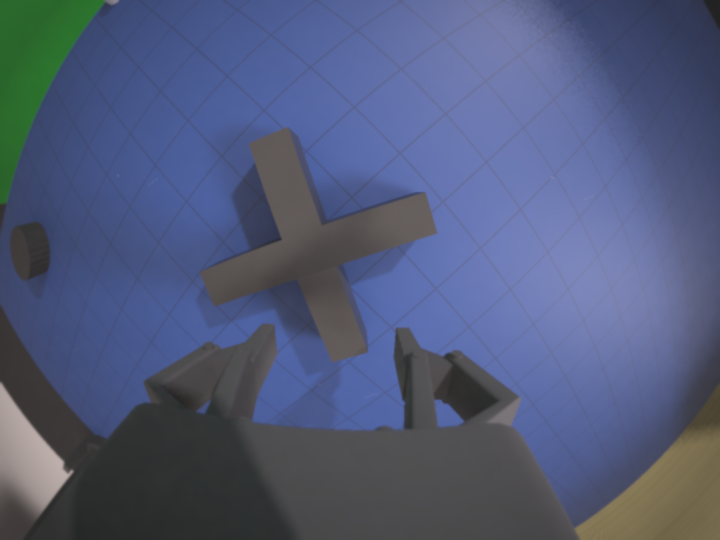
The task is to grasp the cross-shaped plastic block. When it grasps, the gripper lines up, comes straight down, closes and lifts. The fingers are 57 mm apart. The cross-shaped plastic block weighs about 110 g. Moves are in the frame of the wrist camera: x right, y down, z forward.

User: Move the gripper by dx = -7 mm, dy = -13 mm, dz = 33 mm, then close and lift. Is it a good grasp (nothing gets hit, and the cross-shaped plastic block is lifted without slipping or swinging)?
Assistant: Yes

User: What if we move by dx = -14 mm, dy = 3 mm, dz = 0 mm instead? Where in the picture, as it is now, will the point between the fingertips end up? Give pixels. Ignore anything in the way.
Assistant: [305, 348]

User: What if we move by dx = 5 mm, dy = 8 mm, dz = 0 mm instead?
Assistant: [345, 357]

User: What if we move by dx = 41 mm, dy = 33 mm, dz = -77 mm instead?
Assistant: [462, 511]

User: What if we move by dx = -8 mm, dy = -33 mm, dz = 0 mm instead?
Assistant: [317, 272]

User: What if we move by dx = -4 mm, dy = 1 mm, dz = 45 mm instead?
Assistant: [334, 326]

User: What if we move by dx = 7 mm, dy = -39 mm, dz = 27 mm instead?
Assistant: [351, 261]

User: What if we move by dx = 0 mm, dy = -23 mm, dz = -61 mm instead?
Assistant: [313, 314]
